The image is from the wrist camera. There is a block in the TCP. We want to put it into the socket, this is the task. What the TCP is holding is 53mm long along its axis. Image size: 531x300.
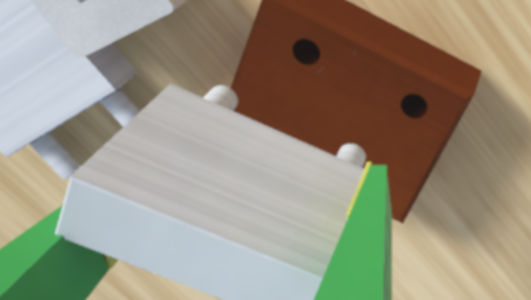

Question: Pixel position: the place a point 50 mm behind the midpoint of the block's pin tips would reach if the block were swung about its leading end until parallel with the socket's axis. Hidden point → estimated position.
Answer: (190, 264)
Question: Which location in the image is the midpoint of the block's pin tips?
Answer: (289, 126)
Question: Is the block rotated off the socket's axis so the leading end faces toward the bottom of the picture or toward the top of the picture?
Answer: down
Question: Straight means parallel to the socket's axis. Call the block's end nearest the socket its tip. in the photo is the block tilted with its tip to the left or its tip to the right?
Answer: left
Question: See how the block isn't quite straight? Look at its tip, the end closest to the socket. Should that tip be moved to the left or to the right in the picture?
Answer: Right
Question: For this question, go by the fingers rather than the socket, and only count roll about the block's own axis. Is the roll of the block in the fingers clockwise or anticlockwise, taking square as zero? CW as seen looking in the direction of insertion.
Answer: clockwise
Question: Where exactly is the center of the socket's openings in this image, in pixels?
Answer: (361, 79)
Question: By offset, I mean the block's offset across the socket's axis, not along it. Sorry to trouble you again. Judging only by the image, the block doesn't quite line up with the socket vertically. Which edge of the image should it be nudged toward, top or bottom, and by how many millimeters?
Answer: Bottom, 1.6 mm
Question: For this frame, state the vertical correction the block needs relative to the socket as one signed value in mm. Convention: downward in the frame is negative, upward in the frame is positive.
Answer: -1.6 mm
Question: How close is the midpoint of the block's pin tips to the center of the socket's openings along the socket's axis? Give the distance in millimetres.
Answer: 29.7 mm
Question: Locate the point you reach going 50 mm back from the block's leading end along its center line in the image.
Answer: (208, 253)
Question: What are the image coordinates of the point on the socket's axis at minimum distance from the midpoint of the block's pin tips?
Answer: (326, 134)
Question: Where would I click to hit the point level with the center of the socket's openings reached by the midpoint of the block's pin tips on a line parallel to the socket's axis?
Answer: (328, 72)
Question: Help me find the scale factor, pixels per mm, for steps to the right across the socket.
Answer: 3.9
